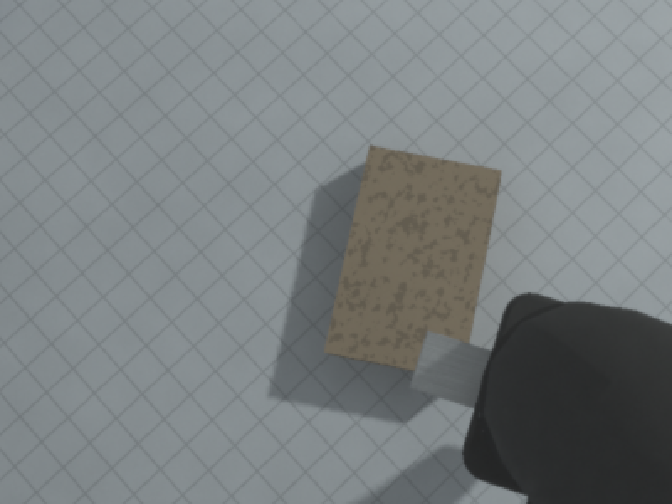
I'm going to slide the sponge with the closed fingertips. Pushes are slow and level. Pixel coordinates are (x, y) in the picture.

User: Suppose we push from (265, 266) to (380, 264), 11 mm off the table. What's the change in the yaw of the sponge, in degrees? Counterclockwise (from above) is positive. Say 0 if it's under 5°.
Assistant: 0

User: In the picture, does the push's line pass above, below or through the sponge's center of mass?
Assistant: Through it

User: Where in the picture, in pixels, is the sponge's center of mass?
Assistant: (415, 263)
